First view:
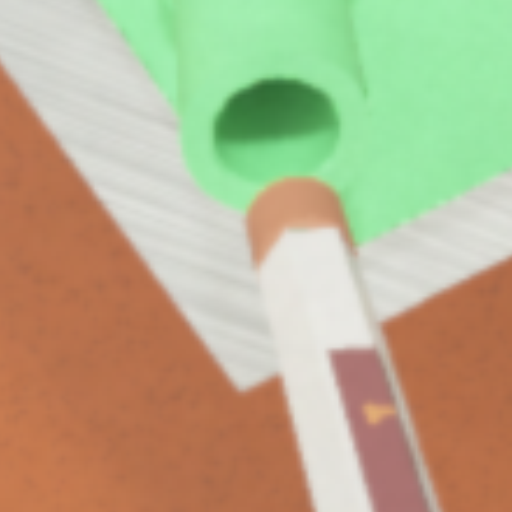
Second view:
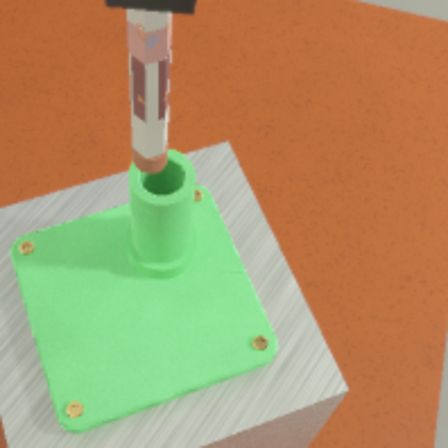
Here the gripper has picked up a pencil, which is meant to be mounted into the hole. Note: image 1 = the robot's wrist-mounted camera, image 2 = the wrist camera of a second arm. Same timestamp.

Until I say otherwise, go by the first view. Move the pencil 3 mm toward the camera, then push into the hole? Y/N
No. Tilt the pencil's tail end 5 degrees left, pivoting on its leading end. Then make that move, and push it straight in.

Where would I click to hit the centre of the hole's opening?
(277, 134)

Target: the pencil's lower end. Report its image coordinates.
(292, 212)

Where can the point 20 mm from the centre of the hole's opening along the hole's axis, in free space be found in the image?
(292, 262)

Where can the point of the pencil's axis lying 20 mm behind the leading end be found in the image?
(331, 346)

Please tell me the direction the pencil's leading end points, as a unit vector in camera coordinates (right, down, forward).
[-0.23, -0.39, 0.89]

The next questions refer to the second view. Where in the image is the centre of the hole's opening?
(162, 175)

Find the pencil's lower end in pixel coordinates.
(150, 160)

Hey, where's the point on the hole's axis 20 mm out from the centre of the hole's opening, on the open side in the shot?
(162, 132)

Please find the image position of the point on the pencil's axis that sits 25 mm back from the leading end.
(150, 108)

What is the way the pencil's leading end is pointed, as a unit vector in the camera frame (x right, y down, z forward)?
[-0.05, 0.44, 0.89]

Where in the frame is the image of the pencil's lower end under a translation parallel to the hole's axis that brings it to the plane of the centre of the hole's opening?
(150, 177)

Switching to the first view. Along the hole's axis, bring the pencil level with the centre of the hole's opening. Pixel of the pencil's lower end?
(286, 161)
